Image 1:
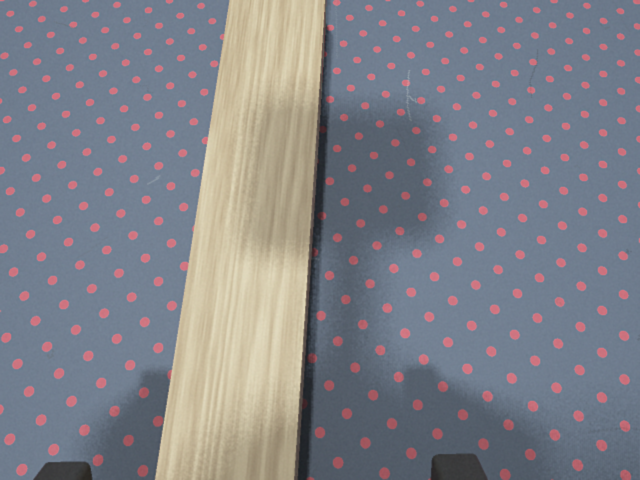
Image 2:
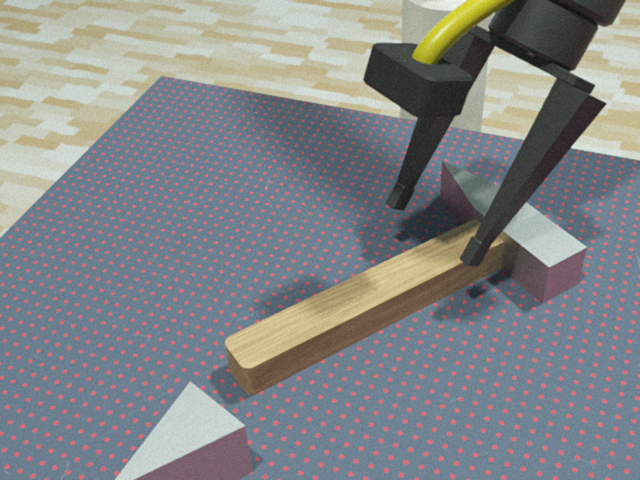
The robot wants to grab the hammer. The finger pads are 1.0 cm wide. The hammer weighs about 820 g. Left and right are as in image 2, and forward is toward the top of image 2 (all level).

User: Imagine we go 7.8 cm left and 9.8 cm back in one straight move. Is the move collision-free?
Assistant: Yes
